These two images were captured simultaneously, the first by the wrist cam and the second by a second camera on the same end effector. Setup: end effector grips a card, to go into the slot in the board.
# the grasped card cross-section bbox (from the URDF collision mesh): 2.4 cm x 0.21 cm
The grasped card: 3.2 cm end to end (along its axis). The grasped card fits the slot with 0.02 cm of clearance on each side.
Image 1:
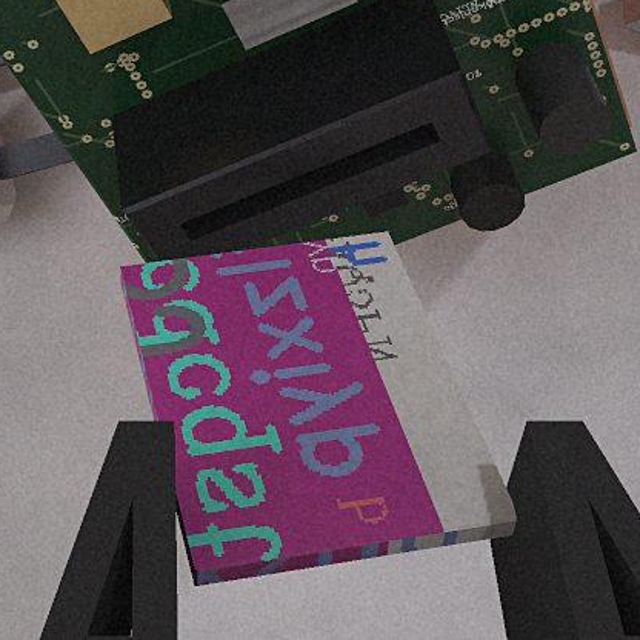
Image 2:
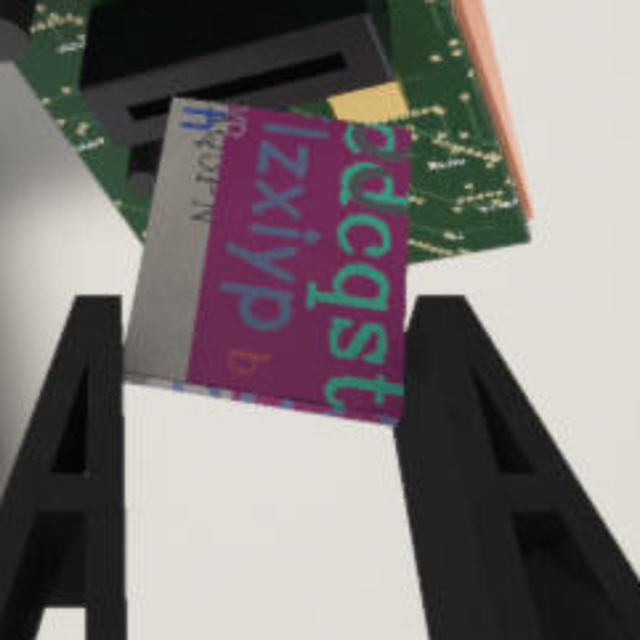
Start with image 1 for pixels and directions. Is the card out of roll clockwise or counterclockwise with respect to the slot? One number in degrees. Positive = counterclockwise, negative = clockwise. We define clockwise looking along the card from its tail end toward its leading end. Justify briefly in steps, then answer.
Across its leading end, its midline runs from (120, 273) to (386, 238)
Matched to the slot, that would run from (134, 313) to (379, 196)
So it's rolled about 25° clockwise
Final answer: -25
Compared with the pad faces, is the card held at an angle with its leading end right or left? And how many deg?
10° left
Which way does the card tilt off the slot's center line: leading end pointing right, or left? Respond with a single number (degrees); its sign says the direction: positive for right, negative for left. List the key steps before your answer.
Leading end at (254, 256)
30 mm back along its center line: (351, 530)
If it were straight, that would be at (312, 544)
The difference has a component of 40.4 px right
At about 13.75 px/mm, that's 40.4 / 13.75 = 2.9 mm
Its tail end leans asin(2.9 / 30) = 6° that way, so its leading end points left
Final answer: -6
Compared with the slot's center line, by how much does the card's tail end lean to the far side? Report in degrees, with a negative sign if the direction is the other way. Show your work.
If it were straight, the card would be seen about 46° from end-on
It's seen about 45° from end-on
Its tail end leans 46 - 45 = 1° to the near side, so its leading end points to the far side
Final answer: -1
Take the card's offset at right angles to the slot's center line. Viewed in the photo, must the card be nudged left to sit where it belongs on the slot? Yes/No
No
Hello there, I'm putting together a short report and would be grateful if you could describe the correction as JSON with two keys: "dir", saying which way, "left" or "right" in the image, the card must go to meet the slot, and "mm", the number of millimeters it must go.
{"dir": "right", "mm": 6.0}
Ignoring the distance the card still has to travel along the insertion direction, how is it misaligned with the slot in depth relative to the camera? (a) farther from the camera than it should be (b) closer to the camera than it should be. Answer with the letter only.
a
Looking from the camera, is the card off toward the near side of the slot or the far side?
Far side
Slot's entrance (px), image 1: (308, 183)
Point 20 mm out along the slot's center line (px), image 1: (350, 349)
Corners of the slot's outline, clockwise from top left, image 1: (179, 224), (432, 121), (440, 141), (190, 241)
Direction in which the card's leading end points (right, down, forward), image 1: [-0.18, -0.65, 0.74]
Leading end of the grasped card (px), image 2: (289, 118)
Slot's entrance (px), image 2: (233, 88)
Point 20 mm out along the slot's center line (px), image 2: (229, 237)
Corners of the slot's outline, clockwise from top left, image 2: (124, 107), (341, 51), (348, 68), (134, 122)
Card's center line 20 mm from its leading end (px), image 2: (270, 282)
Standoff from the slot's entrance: 6.2 mm
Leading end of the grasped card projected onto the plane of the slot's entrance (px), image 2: (289, 74)
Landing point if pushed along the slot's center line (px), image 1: (245, 208)
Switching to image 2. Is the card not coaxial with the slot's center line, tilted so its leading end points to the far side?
No
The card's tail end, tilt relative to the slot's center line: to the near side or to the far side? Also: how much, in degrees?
2° to the far side
